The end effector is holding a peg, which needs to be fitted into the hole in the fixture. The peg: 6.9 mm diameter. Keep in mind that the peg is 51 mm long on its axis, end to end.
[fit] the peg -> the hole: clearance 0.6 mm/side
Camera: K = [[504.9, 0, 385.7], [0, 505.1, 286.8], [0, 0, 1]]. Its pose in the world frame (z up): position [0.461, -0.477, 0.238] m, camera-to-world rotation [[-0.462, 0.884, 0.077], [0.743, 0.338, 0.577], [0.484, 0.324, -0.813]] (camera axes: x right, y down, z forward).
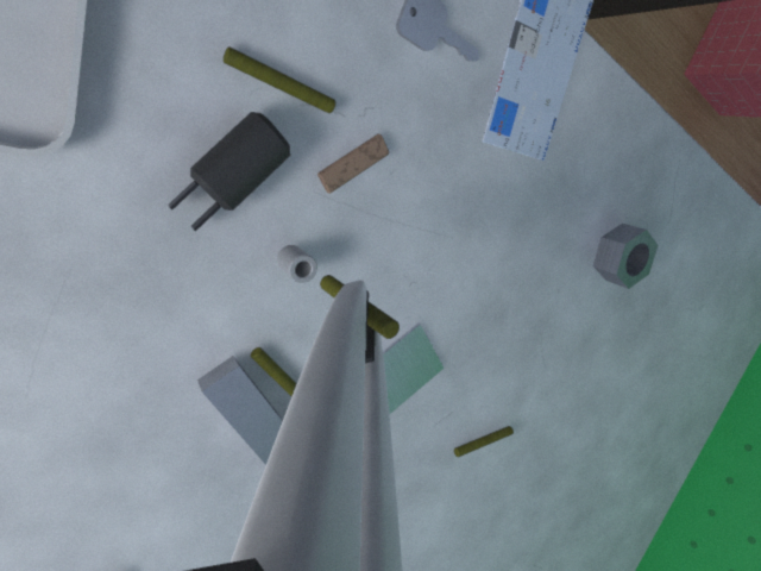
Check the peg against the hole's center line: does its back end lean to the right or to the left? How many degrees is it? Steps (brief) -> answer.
Leading end at (327, 282)
50 mm back along its center line: (390, 328)
If it were straight, that would be at (385, 329)
The difference has a component of 5.2 px to the right
At about 2.69 px/mm, that's 5.2 / 2.69 = 1.9 mm
Its back end leans asin(1.9 / 50) = 2° that way, so its leading end points to the left
Final answer: 2° right
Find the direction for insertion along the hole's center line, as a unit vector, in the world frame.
[0.00, 0.00, -1.00]
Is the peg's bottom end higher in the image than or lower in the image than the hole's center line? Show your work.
Leading end at (327, 282), hole at (303, 269)
Gap along the axis ≈ 31.8 mm
Pushed straight in, it lands at (300, 260)
Its miss has a component of 9.2 px toward the top of the picture
Scale that way ≈ 2.03 px/mm
Offset = 9.2 / 2.03 = 4.5 mm
Final answer: Higher
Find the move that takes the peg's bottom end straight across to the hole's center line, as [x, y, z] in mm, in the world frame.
[3.2, 3.5, 0.0]
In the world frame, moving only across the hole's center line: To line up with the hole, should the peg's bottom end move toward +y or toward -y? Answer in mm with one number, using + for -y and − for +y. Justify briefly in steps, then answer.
Move to the right ≈ 1.3 mm, along [-0.53, 0.85, 0.00]
Move toward the bottom of the picture ≈ 4.5 mm, along [0.85, 0.53, 0.00]
y: 1.3 × 0.85 + 4.5 × 0.53 = 3.5 mm
Final answer: -3.5
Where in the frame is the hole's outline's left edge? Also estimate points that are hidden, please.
(295, 270)
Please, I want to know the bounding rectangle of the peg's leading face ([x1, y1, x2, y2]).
[320, 275, 333, 288]
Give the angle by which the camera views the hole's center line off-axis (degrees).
27
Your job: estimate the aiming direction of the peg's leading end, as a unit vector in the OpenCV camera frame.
[-0.52, -0.32, 0.79]
